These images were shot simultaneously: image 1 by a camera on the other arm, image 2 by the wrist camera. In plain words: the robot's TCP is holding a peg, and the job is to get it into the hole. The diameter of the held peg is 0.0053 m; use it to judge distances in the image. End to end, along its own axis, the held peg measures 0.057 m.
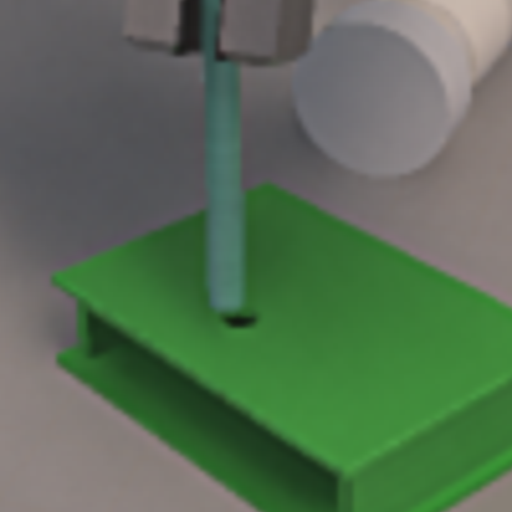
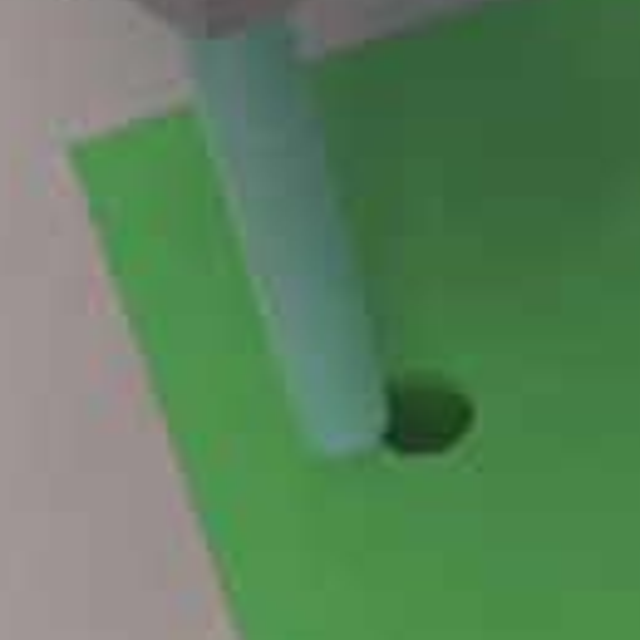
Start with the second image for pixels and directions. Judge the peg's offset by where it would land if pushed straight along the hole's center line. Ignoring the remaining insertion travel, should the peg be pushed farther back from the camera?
Yes.

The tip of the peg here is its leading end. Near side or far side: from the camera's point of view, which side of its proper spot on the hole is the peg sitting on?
Near side

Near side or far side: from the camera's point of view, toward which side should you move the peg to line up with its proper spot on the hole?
Far side

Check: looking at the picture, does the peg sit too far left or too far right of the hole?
Too far left
